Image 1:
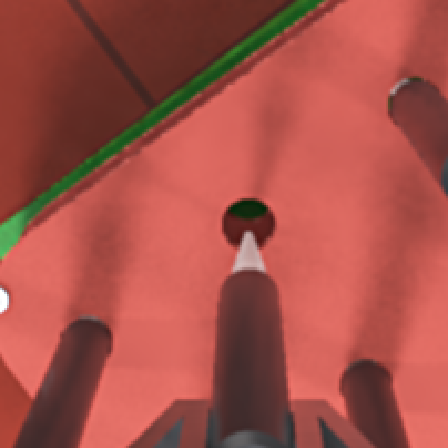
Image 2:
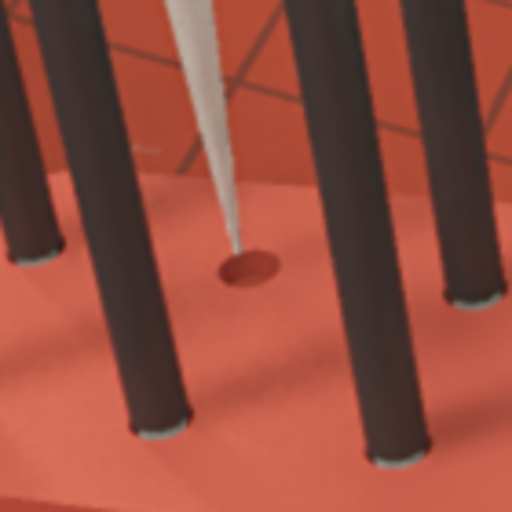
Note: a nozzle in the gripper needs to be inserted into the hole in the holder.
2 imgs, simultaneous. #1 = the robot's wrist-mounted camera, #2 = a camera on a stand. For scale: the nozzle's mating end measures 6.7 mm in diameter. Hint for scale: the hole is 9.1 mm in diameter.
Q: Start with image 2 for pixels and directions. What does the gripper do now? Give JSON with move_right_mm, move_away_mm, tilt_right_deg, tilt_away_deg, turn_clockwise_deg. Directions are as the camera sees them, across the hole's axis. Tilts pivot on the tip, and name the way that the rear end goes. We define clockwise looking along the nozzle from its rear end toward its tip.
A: {"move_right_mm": 1.0, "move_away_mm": 0.5, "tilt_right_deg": 0, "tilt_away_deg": 0, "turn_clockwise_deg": 0}

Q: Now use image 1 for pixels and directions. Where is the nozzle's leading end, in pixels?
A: (248, 235)

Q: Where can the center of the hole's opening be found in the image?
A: (248, 225)

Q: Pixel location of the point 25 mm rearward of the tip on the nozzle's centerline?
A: (248, 265)

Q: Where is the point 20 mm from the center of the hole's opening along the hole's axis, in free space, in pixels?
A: (248, 247)

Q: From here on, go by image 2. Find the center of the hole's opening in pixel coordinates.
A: (249, 268)

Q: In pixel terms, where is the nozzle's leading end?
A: (238, 250)

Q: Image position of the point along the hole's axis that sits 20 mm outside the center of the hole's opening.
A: (225, 153)

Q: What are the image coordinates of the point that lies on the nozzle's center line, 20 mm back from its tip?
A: (215, 133)

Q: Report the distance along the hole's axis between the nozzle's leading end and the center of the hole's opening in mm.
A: 3.7 mm

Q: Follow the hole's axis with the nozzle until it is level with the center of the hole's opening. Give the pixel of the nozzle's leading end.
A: (242, 271)

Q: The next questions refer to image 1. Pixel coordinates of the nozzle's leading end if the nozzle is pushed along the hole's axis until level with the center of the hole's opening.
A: (248, 231)
